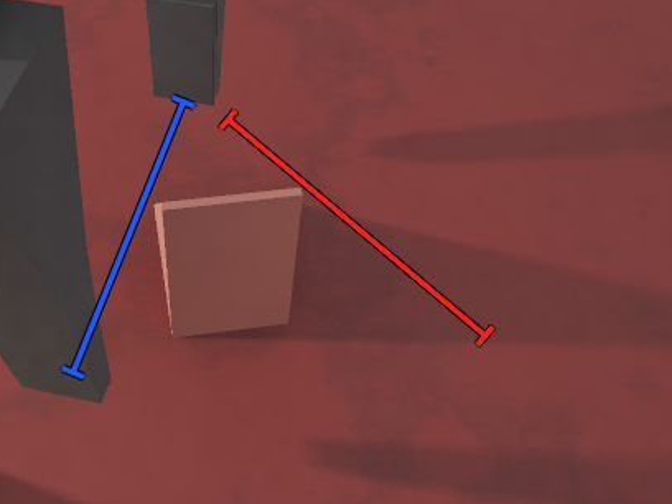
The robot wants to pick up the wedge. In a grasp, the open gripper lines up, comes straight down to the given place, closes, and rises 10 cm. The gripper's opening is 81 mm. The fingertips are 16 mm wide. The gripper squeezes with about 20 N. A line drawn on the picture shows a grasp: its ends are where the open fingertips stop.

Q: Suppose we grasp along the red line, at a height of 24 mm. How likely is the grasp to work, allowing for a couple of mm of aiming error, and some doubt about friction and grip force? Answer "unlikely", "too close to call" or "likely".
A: unlikely
